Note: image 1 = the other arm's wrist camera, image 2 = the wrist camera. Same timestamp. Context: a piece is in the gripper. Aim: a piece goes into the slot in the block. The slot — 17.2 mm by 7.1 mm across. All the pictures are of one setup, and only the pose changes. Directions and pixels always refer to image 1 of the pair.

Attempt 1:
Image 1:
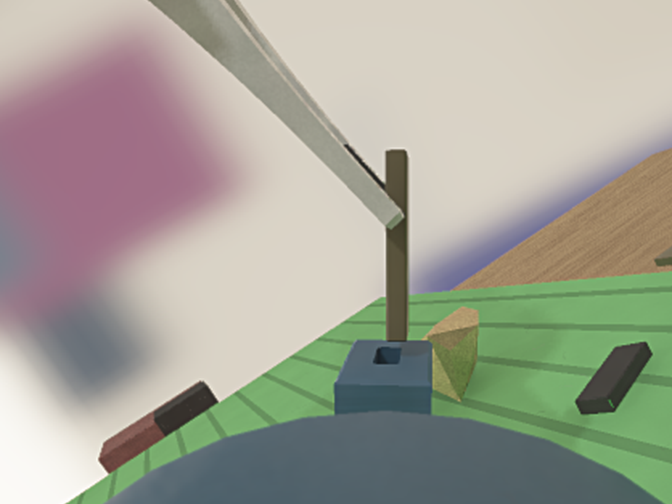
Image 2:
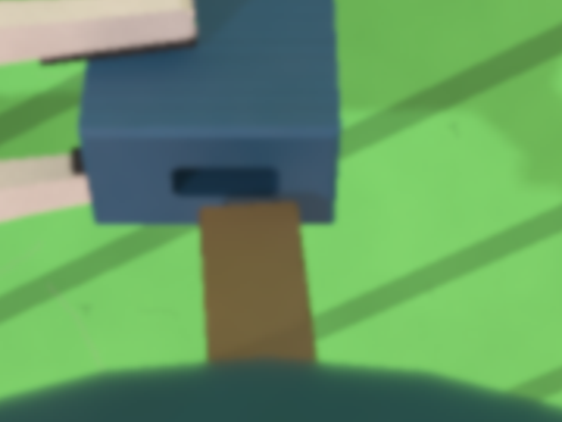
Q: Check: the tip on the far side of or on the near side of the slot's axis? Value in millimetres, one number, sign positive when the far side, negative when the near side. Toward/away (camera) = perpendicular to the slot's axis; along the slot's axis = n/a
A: 3.4
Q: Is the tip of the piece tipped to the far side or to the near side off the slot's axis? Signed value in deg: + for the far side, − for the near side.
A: -5
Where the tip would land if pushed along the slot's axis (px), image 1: [397, 351]
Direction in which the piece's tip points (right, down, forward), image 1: [0.01, 0.98, 0.18]

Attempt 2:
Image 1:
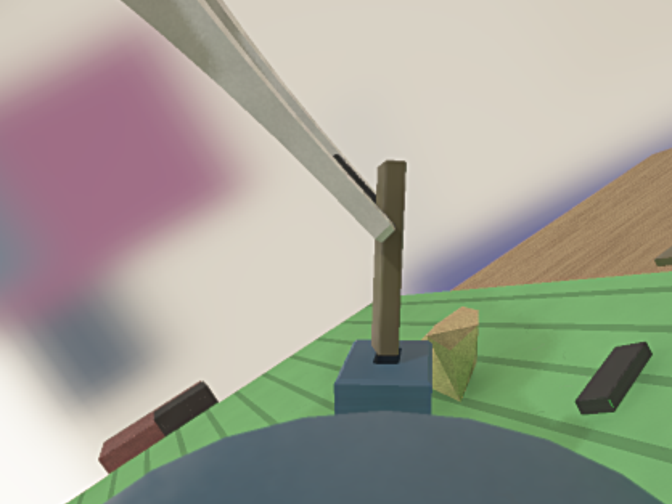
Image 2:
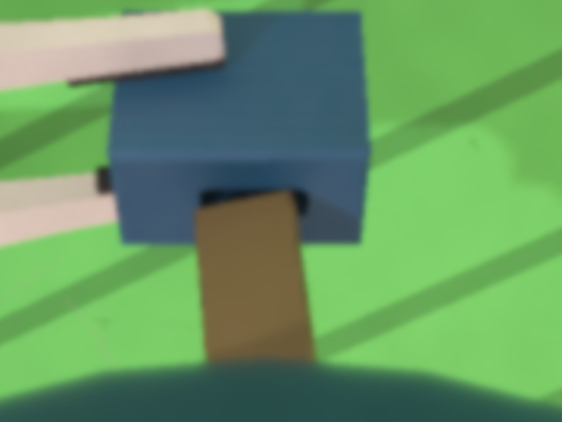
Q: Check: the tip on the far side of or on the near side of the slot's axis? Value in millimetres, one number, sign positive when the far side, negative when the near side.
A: -1.4
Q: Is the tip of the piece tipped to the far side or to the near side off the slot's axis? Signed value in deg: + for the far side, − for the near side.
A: -5
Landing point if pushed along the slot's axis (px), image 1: [384, 356]
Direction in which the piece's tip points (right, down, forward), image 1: [-0.04, 0.99, 0.16]

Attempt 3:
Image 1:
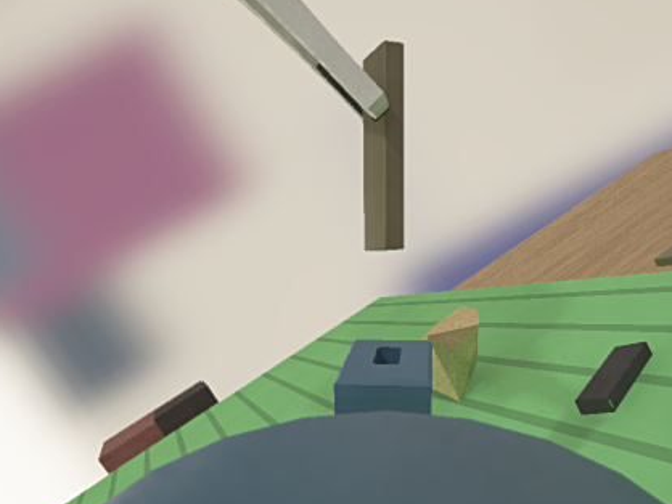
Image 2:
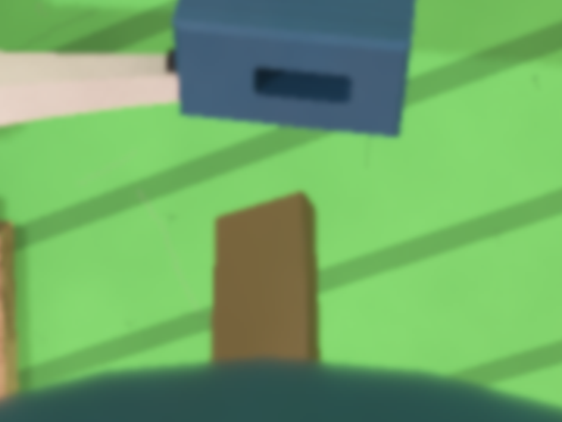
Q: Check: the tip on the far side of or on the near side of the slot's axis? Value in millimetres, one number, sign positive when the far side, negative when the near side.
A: -2.3
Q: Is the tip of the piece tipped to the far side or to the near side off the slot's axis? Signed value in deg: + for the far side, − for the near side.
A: -8
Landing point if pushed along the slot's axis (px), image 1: [383, 357]
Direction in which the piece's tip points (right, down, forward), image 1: [0.01, 0.99, 0.12]

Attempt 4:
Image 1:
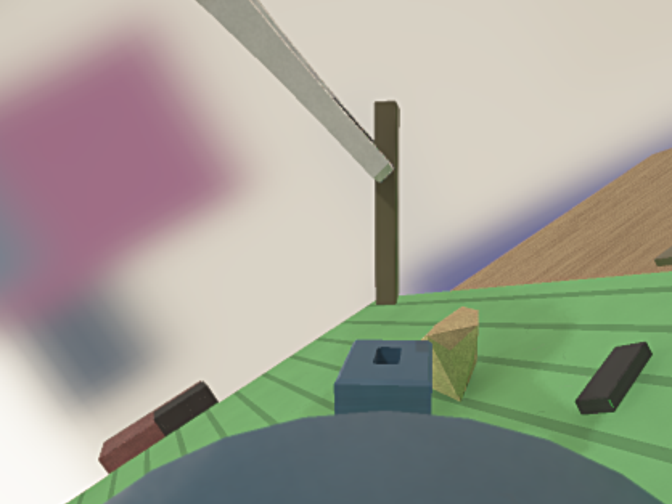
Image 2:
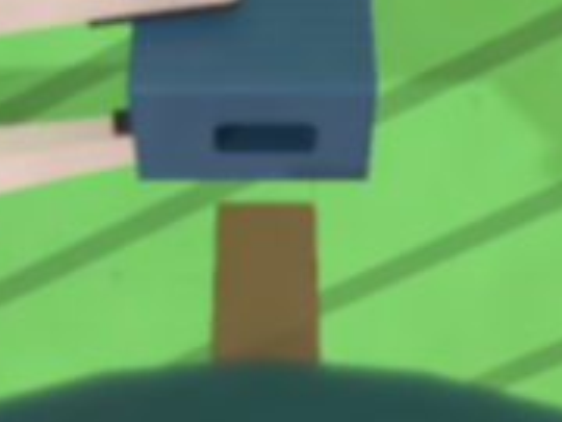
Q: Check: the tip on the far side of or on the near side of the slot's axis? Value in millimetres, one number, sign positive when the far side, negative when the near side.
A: 0.0
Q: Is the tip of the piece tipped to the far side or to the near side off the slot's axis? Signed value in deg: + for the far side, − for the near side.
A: 0
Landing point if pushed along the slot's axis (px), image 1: [387, 355]
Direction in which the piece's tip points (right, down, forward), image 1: [0.01, 0.97, 0.25]
